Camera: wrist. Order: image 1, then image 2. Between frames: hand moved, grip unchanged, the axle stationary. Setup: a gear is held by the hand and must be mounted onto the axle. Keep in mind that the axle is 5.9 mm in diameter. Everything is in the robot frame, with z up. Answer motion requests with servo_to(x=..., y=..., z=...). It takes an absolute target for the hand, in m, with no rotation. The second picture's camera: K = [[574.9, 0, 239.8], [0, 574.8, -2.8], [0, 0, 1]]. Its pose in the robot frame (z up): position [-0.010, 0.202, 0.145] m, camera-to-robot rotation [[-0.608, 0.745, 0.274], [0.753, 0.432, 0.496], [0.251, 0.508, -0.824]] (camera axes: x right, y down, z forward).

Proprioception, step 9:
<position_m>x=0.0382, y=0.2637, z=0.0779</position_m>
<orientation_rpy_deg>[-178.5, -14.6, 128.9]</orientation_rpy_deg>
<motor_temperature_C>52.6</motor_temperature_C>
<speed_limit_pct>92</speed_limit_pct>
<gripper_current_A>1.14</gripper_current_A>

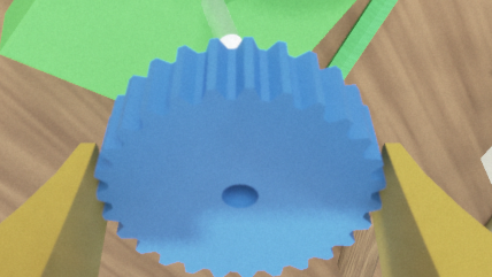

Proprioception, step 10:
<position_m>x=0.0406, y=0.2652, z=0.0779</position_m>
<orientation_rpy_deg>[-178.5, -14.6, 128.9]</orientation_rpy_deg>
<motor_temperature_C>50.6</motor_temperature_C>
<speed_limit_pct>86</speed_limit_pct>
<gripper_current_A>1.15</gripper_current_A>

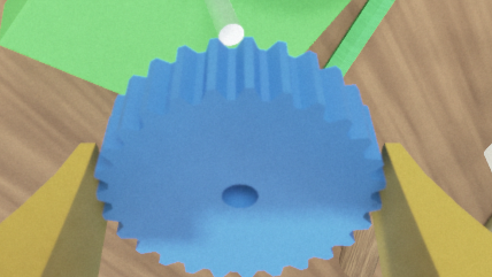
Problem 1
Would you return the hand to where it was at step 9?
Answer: servo_to(x=0.0382, y=0.2637, z=0.0779)
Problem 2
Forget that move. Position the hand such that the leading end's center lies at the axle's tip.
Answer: servo_to(x=0.0354, y=0.2686, z=0.0473)
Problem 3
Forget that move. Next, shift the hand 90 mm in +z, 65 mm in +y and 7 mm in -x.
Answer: servo_to(x=0.0336, y=0.3302, z=0.1679)
